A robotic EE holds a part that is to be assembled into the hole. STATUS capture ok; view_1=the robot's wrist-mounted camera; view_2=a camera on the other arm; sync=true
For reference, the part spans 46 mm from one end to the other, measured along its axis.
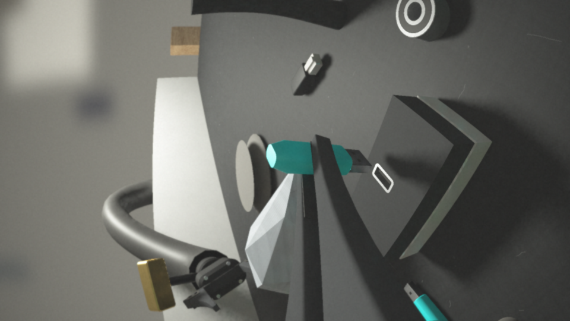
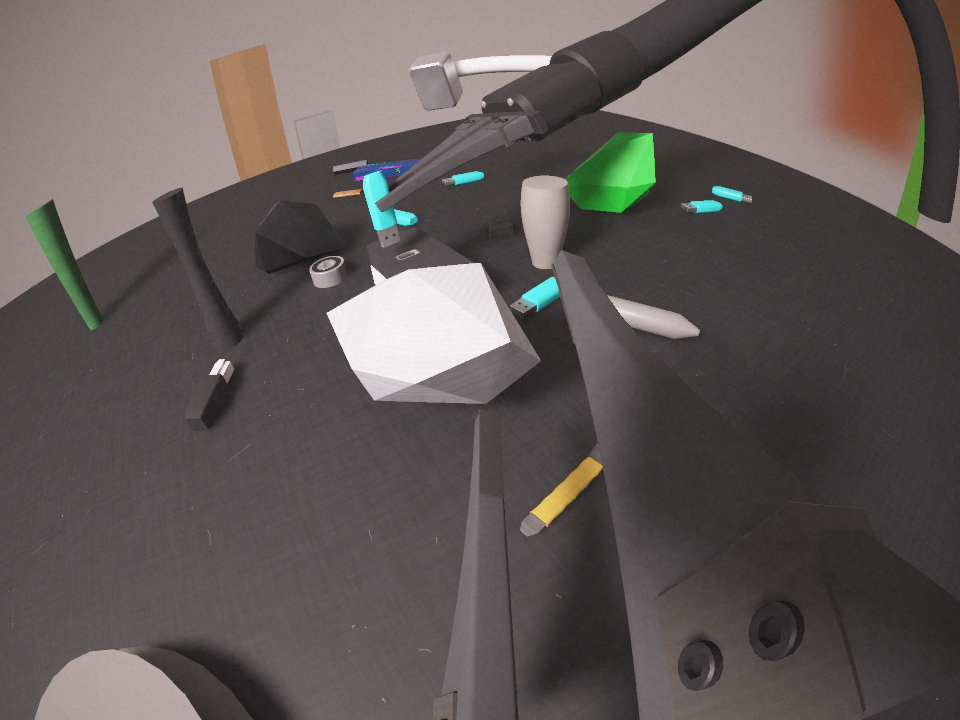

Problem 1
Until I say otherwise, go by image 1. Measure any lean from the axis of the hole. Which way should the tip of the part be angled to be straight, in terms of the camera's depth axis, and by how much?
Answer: Toward the camera, 5°
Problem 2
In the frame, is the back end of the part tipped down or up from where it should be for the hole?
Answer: up
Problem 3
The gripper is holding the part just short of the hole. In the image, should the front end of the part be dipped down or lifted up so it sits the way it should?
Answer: up
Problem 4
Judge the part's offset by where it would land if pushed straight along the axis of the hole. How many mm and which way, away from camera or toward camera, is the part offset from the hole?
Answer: 2.1 mm away from the camera.
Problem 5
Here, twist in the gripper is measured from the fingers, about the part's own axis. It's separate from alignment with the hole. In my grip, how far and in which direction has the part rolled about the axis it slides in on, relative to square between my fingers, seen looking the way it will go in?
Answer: 5° counterclockwise
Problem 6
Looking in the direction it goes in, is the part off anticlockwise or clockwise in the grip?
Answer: anticlockwise
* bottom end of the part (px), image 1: [363, 161]
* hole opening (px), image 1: [382, 178]
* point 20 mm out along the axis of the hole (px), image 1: [348, 183]
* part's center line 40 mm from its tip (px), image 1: [285, 156]
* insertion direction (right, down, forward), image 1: [0.92, -0.08, 0.37]
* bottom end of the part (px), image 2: [391, 244]
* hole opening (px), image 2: [407, 254]
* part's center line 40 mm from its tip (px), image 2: [374, 183]
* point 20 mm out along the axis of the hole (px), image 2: [402, 226]
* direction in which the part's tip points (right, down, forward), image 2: [0.18, 0.80, 0.57]
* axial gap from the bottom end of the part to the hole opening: 8.7 mm
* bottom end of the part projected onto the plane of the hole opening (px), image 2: [393, 256]
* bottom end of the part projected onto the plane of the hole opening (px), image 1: [377, 159]
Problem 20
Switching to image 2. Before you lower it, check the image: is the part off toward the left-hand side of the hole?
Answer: Yes
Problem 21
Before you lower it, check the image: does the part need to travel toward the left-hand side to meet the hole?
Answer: No
